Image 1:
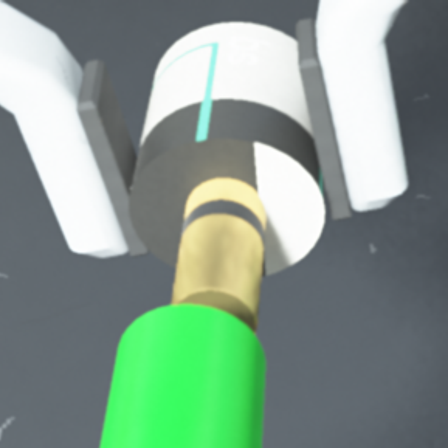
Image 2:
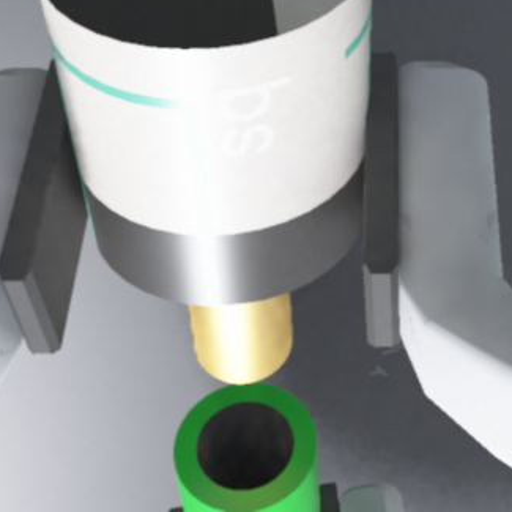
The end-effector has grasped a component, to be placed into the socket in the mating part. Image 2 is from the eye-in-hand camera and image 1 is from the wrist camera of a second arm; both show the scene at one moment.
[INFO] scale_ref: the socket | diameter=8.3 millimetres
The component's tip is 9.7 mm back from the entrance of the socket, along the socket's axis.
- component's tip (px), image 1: (213, 323)
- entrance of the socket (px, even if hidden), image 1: (192, 363)
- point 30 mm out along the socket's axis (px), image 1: (214, 166)
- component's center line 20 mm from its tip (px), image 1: (228, 198)
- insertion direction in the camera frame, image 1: [0.01, 0.70, -0.72]
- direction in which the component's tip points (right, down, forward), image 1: [0.00, 0.70, -0.71]
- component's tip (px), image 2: (243, 342)
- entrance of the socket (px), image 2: (245, 444)
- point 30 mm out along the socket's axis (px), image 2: (216, 222)
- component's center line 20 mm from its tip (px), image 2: (228, 184)
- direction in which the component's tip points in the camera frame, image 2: [-0.05, 0.71, 0.70]
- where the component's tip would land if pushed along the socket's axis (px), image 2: (251, 405)
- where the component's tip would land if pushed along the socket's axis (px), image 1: (206, 396)

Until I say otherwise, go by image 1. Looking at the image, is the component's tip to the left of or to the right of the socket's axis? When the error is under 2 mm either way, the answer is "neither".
neither

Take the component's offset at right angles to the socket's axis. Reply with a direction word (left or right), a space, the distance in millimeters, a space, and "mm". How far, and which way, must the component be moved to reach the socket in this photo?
left 1 mm

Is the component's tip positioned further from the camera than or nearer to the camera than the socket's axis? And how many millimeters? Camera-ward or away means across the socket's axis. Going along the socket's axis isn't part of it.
3 mm further

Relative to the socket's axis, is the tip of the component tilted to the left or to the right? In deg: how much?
1° left

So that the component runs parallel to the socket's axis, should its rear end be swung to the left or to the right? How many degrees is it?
1° left

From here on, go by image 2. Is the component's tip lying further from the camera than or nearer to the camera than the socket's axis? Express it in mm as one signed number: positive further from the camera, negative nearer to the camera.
4

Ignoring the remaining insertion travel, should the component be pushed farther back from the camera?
No.
